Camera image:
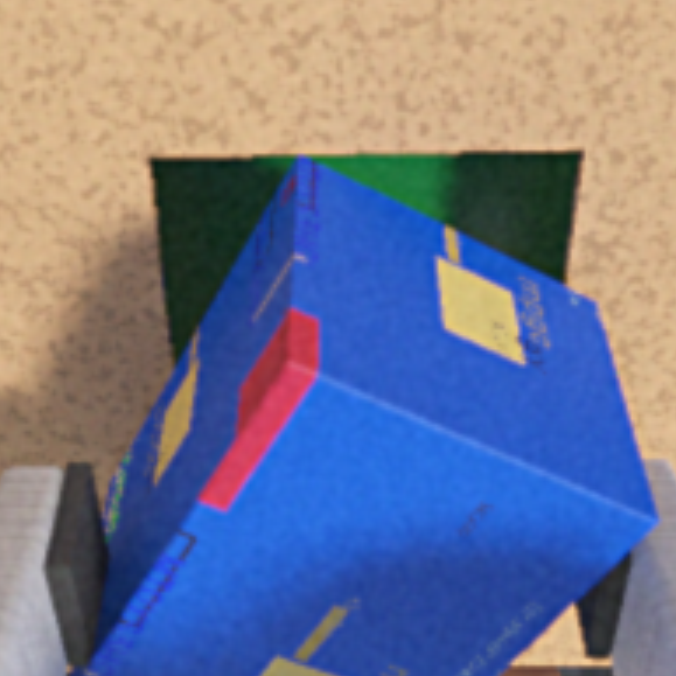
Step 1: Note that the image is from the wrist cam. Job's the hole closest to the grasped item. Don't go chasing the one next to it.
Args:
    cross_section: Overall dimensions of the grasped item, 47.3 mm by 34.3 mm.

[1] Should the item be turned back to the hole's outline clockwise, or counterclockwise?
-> counterclockwise
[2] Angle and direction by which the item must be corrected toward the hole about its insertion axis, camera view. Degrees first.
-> 29° counterclockwise
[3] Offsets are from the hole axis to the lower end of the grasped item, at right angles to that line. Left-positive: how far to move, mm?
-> -3 mm
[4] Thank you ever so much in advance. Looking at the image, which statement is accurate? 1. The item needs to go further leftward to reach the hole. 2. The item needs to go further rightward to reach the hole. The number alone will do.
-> 2
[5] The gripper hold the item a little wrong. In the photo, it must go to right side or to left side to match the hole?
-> Right side
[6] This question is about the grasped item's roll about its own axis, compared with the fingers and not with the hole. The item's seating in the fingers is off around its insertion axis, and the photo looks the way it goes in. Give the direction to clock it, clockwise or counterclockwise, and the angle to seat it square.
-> counterclockwise, 29°
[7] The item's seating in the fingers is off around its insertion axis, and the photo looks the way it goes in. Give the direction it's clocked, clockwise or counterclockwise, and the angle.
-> clockwise, 29°
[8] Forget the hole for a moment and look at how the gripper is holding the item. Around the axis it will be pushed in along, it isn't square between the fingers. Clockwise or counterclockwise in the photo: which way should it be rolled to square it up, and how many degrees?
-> counterclockwise, 29 degrees
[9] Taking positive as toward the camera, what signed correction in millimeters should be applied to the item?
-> +1 mm
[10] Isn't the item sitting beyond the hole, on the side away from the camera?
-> Yes
